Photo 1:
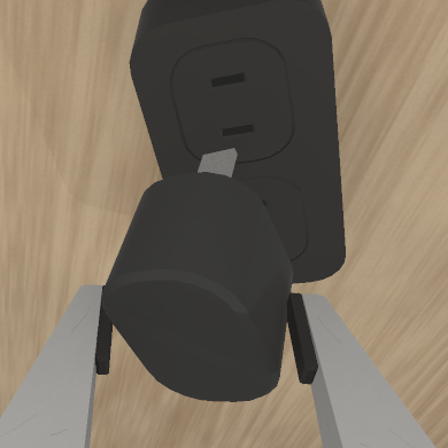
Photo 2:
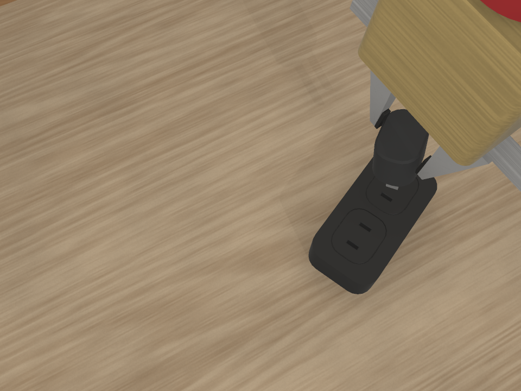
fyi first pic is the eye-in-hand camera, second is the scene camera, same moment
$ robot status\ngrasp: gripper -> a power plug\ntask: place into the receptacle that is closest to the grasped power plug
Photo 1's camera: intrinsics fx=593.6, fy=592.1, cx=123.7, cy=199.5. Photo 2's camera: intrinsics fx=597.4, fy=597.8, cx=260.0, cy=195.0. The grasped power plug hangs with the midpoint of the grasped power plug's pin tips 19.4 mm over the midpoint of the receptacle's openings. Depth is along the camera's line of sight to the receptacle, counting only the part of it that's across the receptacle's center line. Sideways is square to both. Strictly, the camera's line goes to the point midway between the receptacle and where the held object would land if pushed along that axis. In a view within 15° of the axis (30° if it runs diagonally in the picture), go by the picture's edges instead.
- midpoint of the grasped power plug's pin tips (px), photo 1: (232, 178)
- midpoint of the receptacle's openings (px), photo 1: (232, 107)
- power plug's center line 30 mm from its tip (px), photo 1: (200, 300)
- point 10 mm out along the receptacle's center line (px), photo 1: (233, 134)
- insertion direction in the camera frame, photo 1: [0.12, -0.65, 0.75]
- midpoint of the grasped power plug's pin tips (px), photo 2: (395, 177)
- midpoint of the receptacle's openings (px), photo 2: (392, 188)
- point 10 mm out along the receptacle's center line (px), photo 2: (396, 180)
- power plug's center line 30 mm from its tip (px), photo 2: (401, 145)
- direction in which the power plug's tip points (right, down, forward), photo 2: [0.11, 0.50, 0.86]
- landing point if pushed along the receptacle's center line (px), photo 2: (387, 192)
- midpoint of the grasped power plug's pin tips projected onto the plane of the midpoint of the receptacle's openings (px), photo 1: (231, 122)
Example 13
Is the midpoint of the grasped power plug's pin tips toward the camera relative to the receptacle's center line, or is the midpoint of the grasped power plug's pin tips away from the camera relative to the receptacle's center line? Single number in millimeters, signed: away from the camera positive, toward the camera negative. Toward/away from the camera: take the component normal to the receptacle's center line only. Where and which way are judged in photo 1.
+4
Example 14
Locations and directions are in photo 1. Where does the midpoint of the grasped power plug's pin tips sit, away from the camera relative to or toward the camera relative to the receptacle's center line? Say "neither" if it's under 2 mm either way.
away
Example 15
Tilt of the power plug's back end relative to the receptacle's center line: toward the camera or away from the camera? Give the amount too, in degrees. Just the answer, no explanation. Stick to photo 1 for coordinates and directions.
away, 1 degree
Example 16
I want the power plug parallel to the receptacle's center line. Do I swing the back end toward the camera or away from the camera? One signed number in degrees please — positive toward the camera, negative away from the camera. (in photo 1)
+1
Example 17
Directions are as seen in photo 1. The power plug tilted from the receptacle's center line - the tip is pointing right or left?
right
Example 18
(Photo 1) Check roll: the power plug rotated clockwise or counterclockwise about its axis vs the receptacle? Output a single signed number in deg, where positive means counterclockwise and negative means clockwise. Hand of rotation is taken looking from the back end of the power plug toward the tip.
+12
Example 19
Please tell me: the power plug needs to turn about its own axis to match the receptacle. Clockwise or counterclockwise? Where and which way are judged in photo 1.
clockwise
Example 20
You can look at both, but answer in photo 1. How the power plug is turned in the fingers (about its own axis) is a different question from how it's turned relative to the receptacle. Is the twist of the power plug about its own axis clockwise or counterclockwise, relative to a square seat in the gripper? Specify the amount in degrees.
counterclockwise, 28 degrees
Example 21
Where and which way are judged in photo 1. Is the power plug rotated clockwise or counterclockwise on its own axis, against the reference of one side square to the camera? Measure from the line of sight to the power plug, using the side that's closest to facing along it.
counterclockwise
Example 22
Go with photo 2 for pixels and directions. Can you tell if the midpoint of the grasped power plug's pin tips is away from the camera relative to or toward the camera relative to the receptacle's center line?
toward
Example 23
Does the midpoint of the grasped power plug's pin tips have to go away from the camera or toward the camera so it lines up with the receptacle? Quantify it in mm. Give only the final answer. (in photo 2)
away, 4 mm
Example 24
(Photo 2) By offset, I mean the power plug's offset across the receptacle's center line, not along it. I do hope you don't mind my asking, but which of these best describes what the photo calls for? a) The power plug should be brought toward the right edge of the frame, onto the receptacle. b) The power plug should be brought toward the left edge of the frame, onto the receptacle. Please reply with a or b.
a
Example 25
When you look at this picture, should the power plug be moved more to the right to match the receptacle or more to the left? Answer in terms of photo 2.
right
